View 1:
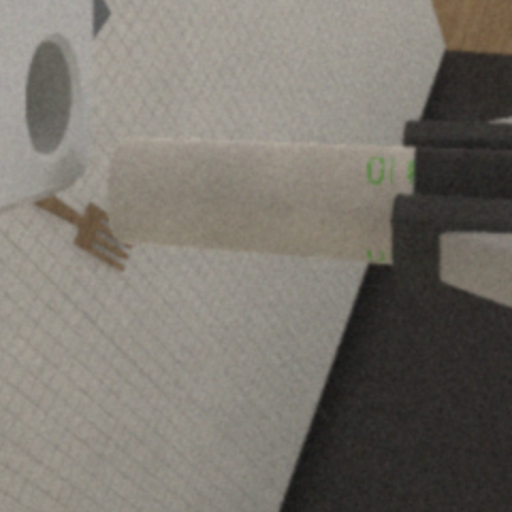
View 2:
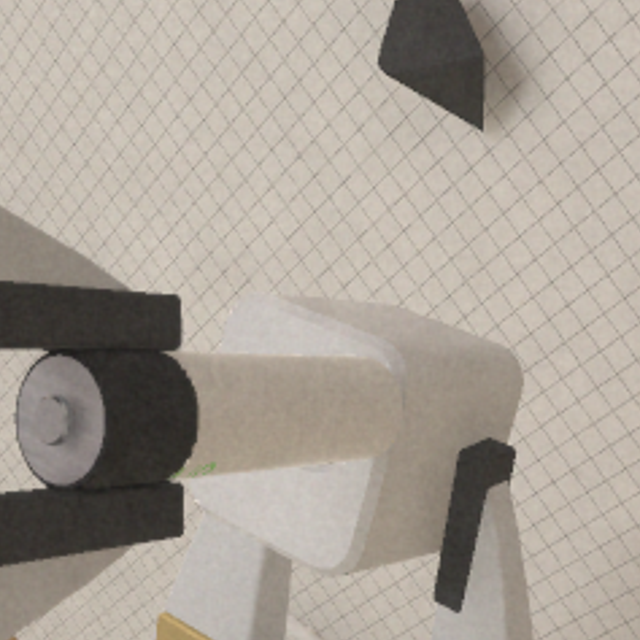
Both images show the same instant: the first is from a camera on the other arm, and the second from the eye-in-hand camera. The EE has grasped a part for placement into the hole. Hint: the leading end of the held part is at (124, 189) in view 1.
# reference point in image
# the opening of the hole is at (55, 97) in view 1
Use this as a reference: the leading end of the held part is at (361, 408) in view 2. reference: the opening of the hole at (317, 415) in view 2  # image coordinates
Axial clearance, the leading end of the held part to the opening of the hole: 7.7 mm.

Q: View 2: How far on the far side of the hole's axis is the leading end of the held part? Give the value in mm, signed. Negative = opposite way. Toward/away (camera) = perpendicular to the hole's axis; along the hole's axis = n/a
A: -14
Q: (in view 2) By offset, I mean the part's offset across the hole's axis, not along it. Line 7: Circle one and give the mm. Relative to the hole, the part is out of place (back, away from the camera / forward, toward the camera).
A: Forward, toward the camera, 14 mm
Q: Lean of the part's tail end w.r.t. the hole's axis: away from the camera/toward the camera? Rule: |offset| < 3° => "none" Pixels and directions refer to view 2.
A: none
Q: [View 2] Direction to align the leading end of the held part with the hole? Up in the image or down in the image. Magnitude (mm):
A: Down, 1 mm
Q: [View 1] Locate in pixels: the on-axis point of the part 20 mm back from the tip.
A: (270, 197)
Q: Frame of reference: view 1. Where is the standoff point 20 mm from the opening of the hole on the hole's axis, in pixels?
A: (200, 101)
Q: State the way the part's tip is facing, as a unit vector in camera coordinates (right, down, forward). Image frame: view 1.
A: [-0.95, 0.00, 0.32]
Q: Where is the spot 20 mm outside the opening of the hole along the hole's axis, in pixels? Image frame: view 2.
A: (222, 419)
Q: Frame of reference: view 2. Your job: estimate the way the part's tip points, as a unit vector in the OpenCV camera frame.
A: [0.50, 0.00, 0.87]
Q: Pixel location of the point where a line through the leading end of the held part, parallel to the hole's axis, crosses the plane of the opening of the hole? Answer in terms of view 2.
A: (393, 406)
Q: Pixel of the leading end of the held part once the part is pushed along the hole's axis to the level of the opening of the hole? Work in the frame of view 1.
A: (73, 186)
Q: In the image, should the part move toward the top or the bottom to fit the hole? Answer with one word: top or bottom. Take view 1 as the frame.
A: top
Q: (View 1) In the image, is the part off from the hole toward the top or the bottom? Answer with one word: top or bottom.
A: bottom
